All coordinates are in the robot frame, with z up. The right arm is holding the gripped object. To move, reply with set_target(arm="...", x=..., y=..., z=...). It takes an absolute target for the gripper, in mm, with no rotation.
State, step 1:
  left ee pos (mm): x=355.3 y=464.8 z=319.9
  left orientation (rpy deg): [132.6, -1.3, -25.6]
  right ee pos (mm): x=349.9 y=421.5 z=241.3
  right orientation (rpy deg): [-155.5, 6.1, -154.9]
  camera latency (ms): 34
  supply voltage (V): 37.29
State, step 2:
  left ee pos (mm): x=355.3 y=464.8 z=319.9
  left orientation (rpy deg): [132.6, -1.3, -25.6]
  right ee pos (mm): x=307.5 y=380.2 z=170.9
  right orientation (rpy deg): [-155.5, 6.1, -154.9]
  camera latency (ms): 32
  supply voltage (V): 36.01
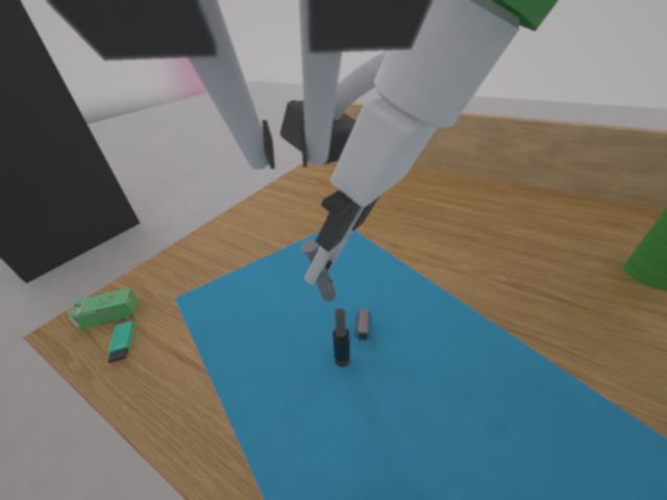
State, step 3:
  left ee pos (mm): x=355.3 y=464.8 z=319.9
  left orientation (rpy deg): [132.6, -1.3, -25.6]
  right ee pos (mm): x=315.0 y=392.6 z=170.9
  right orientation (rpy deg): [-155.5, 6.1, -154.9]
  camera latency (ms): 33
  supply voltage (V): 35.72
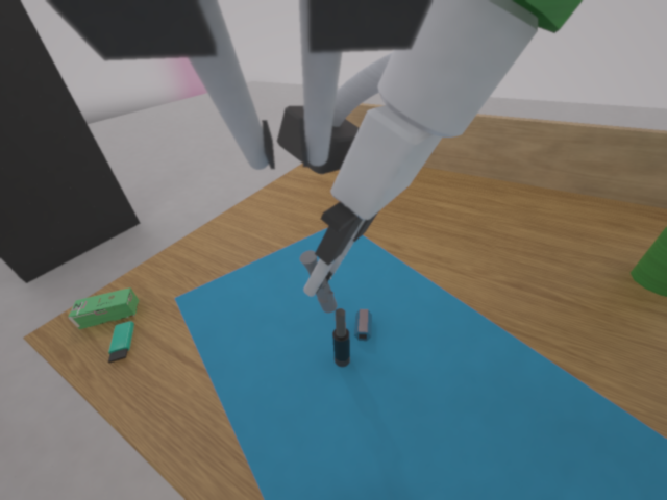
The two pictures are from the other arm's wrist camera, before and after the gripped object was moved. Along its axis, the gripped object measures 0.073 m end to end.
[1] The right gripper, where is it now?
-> x=315.0 y=392.6 z=170.9

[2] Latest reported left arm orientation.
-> [132.6, -1.3, -25.6]

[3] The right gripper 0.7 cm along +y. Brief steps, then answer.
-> Now at x=315.0 y=392.6 z=170.9
Move by x=0.0 y=7.0 z=0.0
x: 315.0 + 0.0 = 315.0
y: 392.6 + 7.0 = 399.6
z: 170.9 + 0.0 = 170.9
Final answer: set_target(arm="right", x=315.0, y=399.6, z=170.9)
